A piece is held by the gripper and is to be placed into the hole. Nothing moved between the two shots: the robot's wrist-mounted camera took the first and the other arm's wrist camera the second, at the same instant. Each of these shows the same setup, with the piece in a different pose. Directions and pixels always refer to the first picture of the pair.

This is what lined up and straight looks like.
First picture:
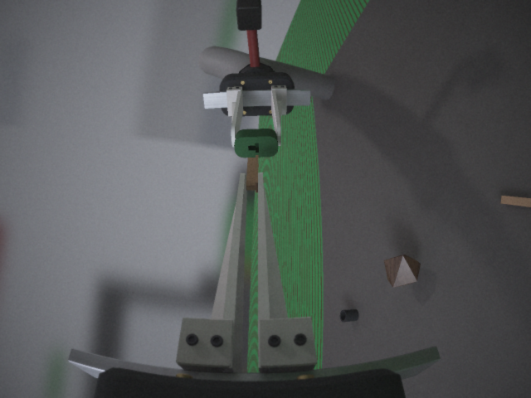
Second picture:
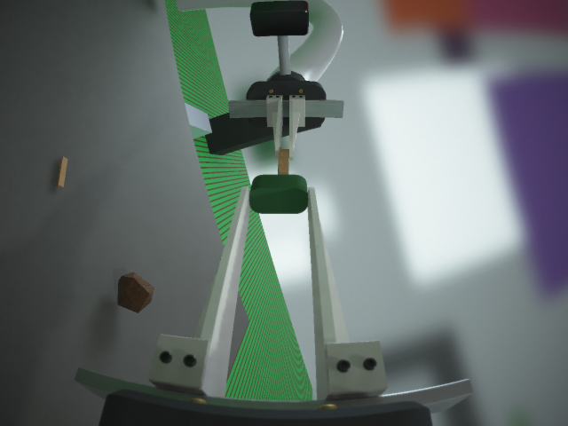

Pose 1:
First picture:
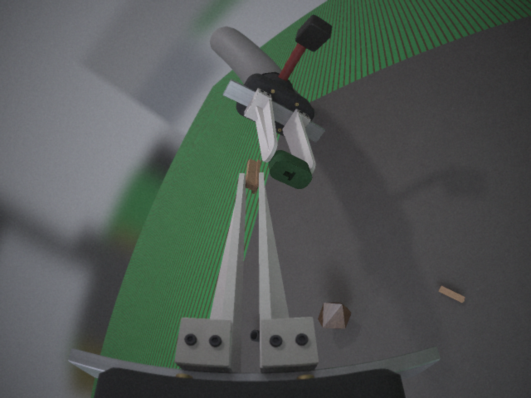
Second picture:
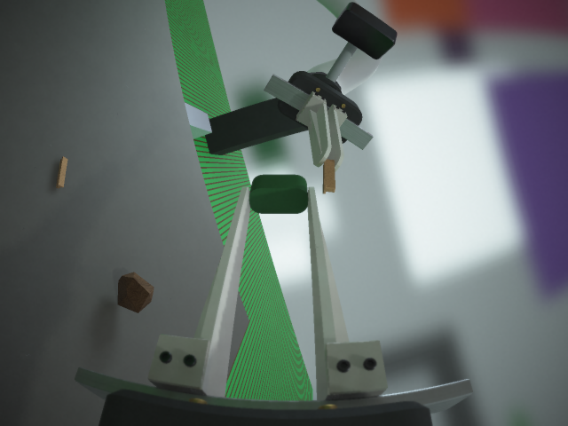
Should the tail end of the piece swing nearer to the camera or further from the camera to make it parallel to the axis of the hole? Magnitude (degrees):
6.7° further
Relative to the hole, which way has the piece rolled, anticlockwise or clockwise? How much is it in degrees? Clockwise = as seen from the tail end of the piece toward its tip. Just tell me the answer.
3.1° anticlockwise
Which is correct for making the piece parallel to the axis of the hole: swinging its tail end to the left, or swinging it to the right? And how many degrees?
2.5° right
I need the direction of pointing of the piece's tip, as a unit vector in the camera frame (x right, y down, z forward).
[0.00, -0.55, 0.83]

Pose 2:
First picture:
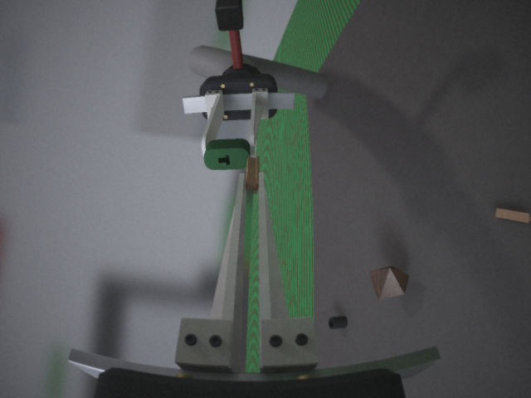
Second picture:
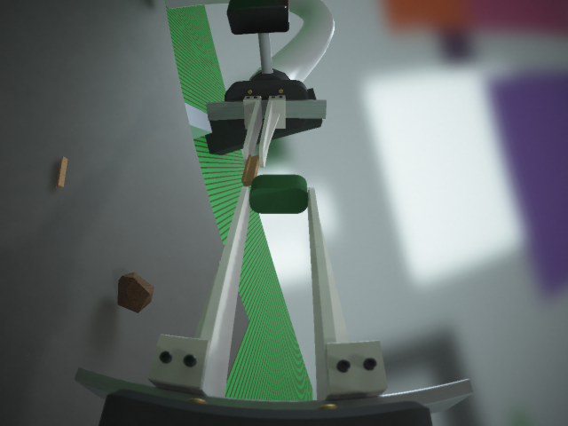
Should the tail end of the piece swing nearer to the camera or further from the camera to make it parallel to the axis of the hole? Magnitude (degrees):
0.9° further
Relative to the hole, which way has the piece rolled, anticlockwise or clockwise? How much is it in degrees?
18.0° clockwise
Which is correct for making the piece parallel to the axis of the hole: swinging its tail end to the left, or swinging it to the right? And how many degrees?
0.2° right
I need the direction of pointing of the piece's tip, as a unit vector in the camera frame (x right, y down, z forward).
[-0.02, -0.62, 0.78]
